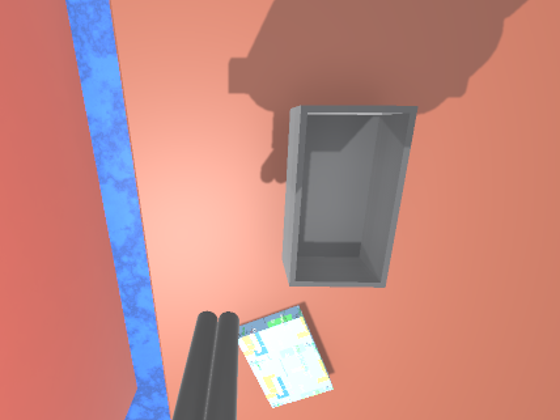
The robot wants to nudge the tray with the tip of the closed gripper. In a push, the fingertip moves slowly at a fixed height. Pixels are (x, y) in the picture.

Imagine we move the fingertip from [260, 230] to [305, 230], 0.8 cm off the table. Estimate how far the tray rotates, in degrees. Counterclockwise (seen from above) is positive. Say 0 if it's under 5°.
19
